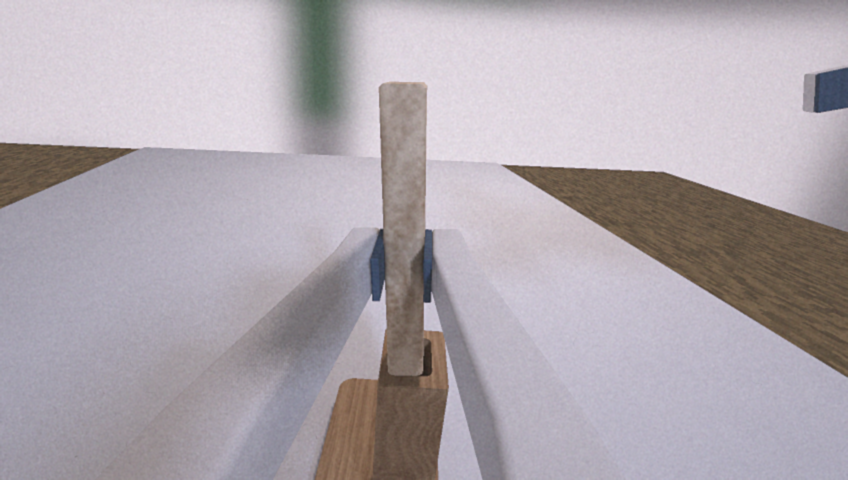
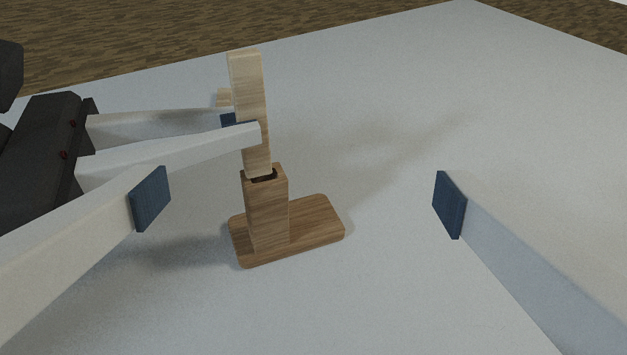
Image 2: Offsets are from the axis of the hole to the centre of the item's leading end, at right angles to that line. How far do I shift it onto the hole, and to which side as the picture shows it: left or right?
4 mm to the right
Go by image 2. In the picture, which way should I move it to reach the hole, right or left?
right
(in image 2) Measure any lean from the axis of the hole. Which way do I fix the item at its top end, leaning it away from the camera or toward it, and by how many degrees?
Toward the camera, 4°
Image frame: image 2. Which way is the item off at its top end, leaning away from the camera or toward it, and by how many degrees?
Away from the camera, 4°
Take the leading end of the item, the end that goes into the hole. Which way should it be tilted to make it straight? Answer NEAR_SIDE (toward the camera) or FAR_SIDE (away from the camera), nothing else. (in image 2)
FAR_SIDE
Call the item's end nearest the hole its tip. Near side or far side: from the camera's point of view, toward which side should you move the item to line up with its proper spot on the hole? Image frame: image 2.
Near side
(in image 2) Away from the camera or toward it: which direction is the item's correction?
Toward the camera.
